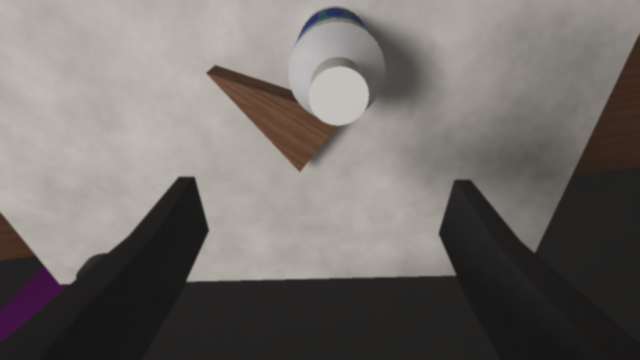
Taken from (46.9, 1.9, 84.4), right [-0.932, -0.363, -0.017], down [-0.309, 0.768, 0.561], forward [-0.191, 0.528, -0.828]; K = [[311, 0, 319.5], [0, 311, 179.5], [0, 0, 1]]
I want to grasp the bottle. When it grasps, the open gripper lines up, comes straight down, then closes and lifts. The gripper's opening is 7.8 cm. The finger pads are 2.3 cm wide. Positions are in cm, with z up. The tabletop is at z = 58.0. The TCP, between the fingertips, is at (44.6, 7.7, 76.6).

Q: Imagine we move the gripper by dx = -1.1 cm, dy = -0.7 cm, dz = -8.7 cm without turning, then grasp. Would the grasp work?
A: Yes.

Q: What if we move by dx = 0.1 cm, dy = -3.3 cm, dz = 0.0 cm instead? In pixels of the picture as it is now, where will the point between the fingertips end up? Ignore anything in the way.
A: (366, 117)

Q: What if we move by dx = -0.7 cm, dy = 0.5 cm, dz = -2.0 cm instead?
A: (336, 189)
